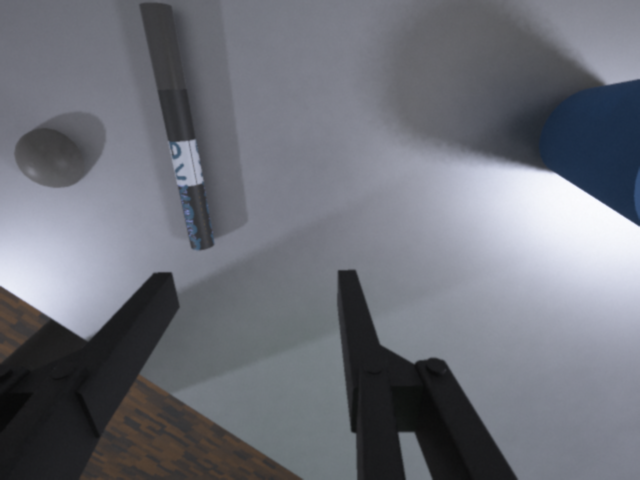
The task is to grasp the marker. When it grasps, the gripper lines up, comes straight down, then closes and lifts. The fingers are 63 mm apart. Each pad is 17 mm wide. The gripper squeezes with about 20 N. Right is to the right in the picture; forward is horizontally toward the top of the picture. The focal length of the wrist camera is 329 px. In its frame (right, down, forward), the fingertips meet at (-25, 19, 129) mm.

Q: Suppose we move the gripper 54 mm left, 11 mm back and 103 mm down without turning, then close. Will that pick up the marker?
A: Yes

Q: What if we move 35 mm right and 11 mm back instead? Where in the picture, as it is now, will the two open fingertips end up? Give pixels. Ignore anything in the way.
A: (267, 311) and (421, 309)

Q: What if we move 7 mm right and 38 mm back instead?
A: (207, 363) and (350, 361)

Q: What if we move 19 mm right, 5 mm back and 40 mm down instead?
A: (246, 254) and (369, 252)

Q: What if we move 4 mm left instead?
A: (165, 289) and (325, 287)
